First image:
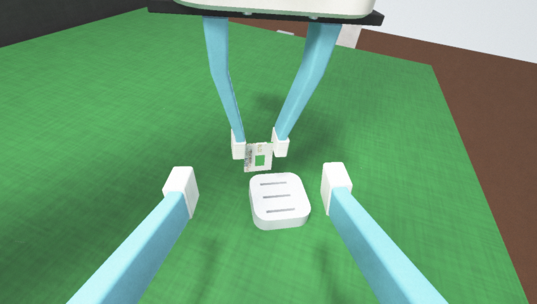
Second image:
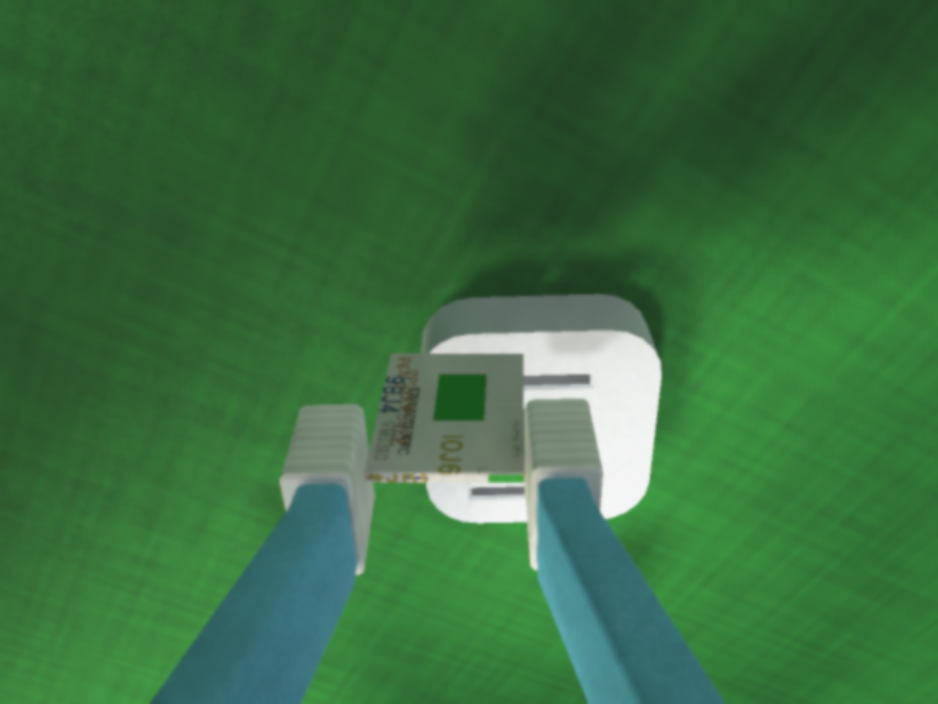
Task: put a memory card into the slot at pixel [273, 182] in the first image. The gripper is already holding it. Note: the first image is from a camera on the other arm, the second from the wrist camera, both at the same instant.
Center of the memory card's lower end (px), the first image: [257, 170]
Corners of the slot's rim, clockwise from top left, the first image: [260, 182], [286, 180], [287, 182], [260, 185]
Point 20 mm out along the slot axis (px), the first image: [276, 167]
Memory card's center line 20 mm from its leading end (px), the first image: [258, 154]
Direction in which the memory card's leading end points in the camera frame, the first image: [-0.06, 0.72, 0.69]
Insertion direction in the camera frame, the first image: [-0.10, 0.74, 0.66]
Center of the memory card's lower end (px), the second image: [457, 357]
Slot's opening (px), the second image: [529, 382]
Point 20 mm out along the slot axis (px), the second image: [536, 447]
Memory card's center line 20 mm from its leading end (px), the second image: [450, 427]
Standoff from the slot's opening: 7 mm
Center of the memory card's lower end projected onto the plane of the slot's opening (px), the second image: [457, 338]
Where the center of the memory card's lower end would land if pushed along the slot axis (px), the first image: [257, 175]
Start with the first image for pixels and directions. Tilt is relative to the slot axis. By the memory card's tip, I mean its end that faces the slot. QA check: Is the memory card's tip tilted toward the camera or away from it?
The tip is tilted 2° away from the camera.
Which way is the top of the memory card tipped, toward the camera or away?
toward
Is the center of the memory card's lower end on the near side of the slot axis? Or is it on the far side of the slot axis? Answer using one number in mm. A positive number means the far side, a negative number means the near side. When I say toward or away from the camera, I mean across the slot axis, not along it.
6
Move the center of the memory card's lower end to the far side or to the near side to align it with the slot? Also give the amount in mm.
6 mm to the near side
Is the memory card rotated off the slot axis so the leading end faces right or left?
Right
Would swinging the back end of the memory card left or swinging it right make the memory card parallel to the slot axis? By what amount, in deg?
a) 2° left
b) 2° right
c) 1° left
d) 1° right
b
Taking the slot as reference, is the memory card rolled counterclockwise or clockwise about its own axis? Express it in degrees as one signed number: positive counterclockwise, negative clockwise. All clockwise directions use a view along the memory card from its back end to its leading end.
0
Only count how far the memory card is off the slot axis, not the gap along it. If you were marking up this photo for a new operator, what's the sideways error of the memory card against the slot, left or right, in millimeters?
Left, 16 mm
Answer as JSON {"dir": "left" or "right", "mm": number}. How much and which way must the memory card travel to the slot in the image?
{"dir": "right", "mm": 16}
